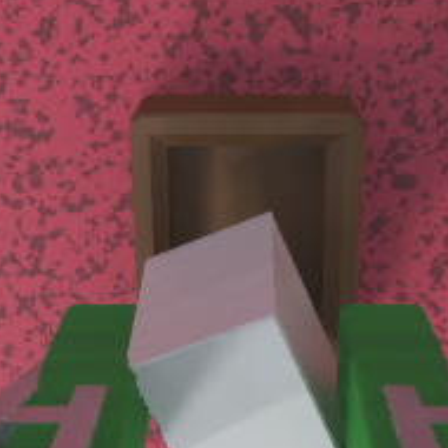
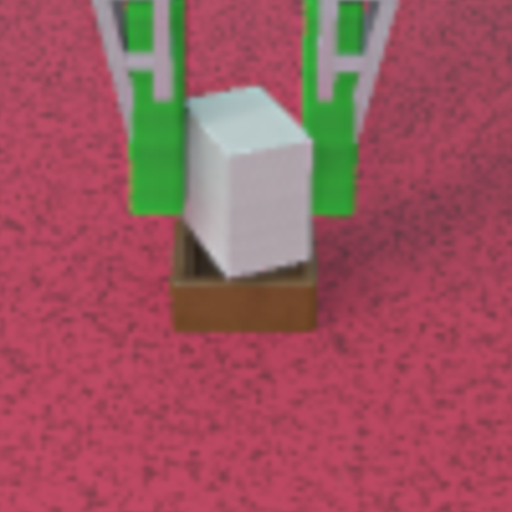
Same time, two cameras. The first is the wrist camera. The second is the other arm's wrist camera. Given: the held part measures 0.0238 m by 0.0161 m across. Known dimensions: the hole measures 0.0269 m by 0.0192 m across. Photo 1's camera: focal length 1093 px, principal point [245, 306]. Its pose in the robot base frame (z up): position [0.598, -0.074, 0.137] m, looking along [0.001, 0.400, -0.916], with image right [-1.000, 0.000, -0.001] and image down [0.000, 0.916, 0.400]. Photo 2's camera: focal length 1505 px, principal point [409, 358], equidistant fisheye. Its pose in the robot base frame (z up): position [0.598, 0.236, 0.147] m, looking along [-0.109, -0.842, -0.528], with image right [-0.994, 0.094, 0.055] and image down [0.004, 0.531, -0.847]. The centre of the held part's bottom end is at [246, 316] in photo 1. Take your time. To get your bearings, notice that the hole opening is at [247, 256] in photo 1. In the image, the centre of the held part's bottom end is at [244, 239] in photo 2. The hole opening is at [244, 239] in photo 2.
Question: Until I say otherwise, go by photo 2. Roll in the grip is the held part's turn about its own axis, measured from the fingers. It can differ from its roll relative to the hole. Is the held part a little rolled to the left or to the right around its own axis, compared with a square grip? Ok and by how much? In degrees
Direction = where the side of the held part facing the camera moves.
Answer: right, 23°

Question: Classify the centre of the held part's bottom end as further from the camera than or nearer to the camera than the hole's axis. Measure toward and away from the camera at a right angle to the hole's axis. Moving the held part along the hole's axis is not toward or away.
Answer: nearer

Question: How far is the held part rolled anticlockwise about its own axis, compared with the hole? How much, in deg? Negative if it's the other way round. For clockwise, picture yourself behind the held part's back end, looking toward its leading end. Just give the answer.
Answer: 23

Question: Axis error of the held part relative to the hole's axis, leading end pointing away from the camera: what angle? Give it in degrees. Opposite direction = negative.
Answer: 4
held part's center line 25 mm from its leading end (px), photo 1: [246, 431]
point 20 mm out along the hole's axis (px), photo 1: [247, 323]
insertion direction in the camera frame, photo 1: [0.00, -0.40, 0.92]
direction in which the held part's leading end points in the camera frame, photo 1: [0.00, -0.46, 0.89]
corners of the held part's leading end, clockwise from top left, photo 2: [182, 218], [258, 202], [308, 261], [228, 279]
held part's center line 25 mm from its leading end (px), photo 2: [244, 122]
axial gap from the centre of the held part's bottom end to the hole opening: 3.5 mm
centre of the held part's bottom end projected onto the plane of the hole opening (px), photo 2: [244, 255]
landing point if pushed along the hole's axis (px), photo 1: [246, 304]

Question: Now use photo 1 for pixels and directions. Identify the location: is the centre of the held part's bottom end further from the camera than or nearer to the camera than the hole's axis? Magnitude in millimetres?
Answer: further, 6.6 mm

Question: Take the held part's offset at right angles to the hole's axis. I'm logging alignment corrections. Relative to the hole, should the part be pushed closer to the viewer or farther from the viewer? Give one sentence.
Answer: It should be pushed closer to the viewer.
